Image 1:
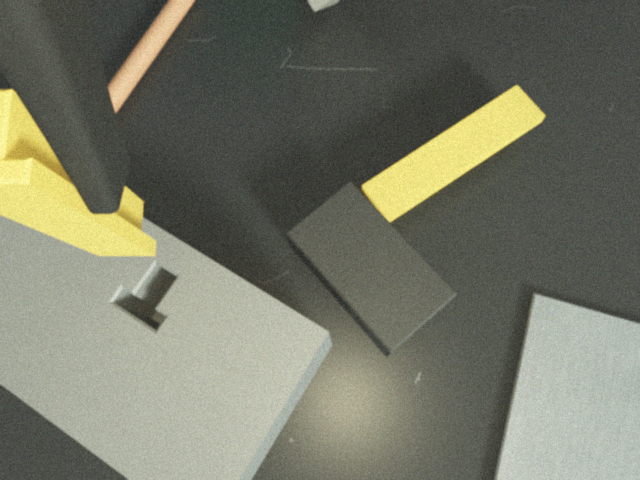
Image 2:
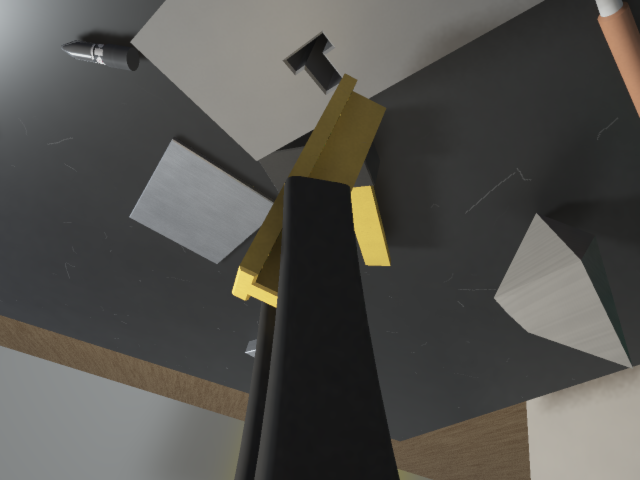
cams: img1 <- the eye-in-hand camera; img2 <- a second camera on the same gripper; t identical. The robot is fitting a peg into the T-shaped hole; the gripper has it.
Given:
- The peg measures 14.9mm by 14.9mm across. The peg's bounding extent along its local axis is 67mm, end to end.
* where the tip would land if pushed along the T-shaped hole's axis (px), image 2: (366, 80)
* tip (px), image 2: (359, 103)

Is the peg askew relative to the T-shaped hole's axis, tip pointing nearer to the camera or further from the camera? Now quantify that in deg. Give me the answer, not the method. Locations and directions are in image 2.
nearer, 4°

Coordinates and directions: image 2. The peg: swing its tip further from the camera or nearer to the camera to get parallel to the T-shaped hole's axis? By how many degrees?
further, 4°
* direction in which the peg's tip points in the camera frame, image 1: [-0.01, 0.19, 0.98]

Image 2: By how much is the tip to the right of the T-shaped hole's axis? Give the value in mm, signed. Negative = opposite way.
15.1

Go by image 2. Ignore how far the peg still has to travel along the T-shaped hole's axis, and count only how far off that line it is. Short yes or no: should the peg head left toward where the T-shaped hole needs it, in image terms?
Yes

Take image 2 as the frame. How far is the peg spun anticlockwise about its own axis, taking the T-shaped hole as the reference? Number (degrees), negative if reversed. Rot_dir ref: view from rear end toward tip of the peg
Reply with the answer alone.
32

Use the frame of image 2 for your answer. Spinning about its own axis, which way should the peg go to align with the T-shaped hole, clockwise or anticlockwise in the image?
It should go clockwise.
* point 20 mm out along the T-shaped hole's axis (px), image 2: (303, 106)
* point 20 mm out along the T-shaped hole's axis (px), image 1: (121, 276)
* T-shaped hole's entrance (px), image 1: (149, 292)
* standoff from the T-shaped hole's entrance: 12.1 mm
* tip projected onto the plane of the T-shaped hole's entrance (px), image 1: (145, 241)

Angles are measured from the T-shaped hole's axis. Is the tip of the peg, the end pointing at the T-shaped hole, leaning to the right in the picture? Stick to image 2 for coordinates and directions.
Yes
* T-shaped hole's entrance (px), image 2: (319, 68)
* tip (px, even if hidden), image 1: (129, 229)

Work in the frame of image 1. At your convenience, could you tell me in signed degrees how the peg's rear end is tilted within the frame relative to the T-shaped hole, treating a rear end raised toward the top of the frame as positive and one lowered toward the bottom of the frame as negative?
-6°

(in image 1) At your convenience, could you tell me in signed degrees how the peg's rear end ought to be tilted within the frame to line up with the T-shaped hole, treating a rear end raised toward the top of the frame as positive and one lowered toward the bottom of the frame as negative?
+6°
